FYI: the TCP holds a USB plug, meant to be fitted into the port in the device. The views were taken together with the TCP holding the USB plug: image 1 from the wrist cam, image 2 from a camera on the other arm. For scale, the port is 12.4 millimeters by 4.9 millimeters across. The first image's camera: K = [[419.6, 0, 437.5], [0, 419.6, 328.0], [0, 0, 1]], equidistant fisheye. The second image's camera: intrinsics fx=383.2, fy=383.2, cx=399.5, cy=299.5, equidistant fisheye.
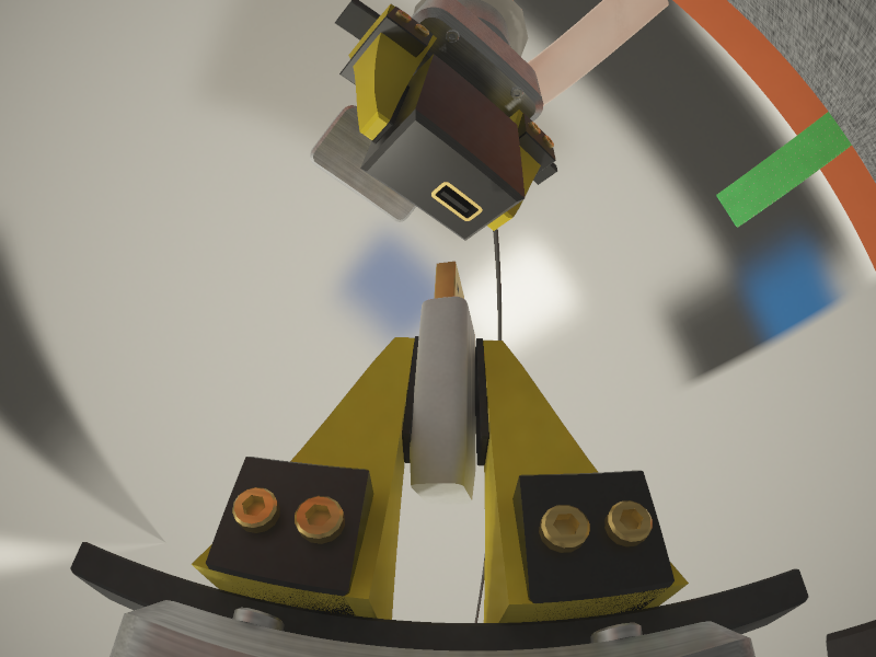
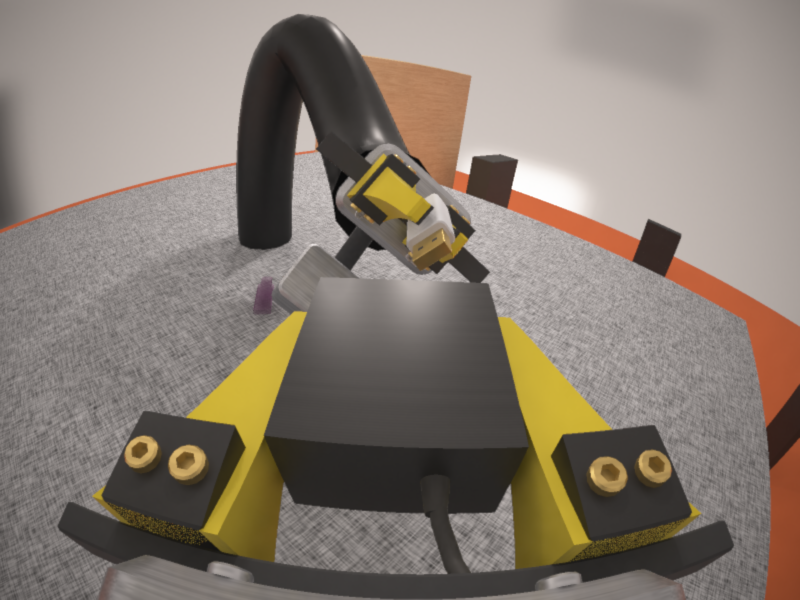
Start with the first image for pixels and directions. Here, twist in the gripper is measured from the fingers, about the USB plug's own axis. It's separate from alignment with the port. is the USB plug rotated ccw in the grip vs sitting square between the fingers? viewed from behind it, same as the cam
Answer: yes

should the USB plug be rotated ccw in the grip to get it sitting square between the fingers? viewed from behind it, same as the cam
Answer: no

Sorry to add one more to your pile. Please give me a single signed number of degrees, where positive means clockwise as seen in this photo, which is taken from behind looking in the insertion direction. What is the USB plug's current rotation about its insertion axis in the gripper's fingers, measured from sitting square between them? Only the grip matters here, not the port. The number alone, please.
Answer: -12

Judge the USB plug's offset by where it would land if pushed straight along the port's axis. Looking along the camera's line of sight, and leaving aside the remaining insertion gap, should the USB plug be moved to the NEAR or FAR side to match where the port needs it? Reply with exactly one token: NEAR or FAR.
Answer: NEAR

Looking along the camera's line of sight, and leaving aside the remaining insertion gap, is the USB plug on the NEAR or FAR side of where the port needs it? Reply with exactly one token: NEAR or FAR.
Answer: FAR

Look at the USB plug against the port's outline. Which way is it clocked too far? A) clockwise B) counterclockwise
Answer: A

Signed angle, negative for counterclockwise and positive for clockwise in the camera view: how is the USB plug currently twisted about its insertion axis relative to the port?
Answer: 37°

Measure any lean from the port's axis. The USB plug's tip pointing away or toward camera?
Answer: away

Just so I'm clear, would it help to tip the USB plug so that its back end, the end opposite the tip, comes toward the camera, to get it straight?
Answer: No

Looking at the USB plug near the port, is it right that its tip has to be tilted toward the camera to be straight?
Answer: Yes

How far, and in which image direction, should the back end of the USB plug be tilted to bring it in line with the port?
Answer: 3° to the left

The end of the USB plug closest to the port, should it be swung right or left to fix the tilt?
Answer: It should be swung right.

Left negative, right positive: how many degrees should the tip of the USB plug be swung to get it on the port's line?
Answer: 3°
